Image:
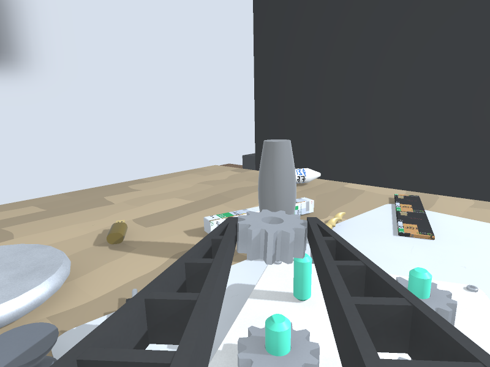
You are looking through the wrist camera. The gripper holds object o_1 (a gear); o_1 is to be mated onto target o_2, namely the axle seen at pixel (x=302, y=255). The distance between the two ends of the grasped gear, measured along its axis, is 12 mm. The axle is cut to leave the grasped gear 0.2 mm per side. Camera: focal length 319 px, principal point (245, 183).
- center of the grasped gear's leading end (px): (270, 248)
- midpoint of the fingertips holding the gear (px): (272, 225)
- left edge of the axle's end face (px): (297, 254)
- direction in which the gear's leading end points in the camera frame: [-0.03, 0.97, 0.22]
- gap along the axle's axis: 14 mm
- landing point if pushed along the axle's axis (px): (270, 278)
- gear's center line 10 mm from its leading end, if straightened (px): (270, 225)
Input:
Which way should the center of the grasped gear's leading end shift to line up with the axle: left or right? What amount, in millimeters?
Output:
right, 14 mm
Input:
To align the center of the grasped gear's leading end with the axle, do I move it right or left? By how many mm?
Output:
right, 14 mm
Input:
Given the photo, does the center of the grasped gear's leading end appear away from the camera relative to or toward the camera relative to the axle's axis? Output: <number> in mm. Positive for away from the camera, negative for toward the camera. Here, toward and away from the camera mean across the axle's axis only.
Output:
-24
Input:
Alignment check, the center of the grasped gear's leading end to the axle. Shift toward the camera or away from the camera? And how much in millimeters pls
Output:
away, 24 mm
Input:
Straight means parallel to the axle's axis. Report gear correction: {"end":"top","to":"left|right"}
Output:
{"end":"top","to":"left"}
